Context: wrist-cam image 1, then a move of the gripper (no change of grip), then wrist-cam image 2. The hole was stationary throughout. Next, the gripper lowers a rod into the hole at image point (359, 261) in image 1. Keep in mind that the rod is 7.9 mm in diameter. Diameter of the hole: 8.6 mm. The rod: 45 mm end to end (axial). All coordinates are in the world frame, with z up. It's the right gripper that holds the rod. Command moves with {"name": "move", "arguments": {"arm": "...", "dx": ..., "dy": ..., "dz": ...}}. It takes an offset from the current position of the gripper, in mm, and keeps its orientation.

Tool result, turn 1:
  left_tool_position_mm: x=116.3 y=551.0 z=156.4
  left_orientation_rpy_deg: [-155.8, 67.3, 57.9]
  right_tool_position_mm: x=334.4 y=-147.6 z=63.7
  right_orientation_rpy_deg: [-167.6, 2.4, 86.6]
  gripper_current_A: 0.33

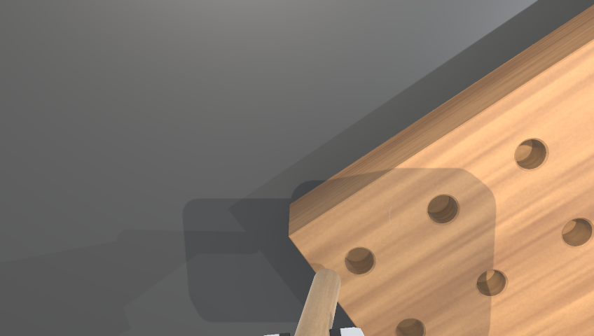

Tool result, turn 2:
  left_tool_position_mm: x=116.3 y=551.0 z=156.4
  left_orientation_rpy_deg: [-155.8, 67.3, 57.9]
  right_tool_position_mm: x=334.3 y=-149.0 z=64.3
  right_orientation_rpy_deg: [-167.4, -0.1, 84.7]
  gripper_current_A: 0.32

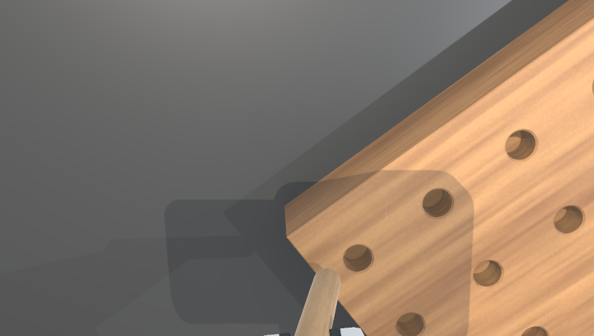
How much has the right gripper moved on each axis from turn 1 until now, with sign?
x=-0.1 y=-1.4 z=0.6
